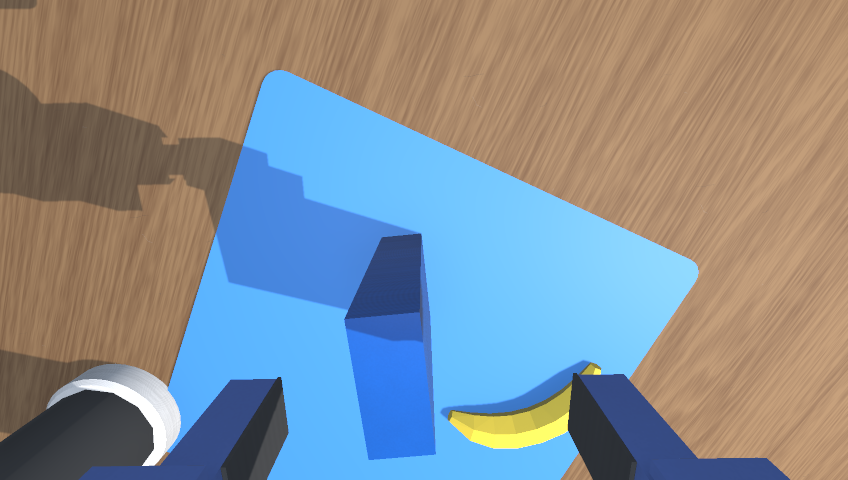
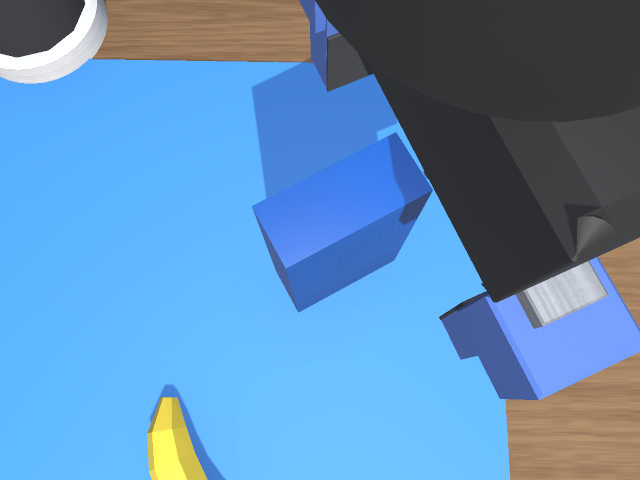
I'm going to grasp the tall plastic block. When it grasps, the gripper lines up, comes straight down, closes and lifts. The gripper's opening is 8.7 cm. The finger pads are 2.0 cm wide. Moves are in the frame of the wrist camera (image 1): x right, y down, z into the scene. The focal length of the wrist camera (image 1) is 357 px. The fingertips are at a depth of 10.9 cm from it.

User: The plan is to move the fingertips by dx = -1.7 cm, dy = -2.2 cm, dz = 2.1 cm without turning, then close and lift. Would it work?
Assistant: No.

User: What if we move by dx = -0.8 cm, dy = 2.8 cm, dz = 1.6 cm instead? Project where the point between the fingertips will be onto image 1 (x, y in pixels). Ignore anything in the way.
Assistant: (404, 463)

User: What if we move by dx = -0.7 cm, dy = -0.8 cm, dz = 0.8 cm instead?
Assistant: (405, 366)

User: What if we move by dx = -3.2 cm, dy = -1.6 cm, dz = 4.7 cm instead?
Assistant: (354, 317)
